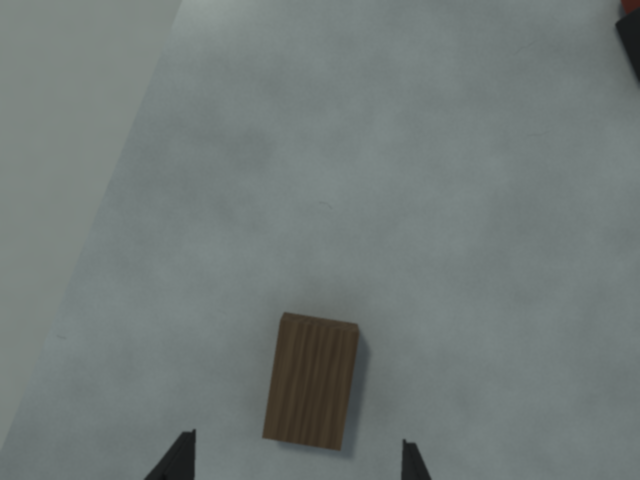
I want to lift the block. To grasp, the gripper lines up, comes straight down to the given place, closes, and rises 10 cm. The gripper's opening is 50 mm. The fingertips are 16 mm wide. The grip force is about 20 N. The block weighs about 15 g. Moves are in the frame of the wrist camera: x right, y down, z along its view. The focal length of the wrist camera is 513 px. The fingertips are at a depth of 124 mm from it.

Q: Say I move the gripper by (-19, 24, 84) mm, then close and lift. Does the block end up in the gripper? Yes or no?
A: No

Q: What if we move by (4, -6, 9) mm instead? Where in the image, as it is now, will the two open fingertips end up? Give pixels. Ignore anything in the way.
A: (217, 421) and (409, 430)

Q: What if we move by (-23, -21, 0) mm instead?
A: (99, 375) and (304, 384)

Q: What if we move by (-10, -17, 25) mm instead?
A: (183, 365) and (354, 373)

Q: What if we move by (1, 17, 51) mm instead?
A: (234, 447) and (380, 454)

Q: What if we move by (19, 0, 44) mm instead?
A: (284, 403) and (436, 410)

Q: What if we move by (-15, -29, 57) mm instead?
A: (192, 309) and (333, 315)

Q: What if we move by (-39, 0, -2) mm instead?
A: (28, 464) and (236, 475)
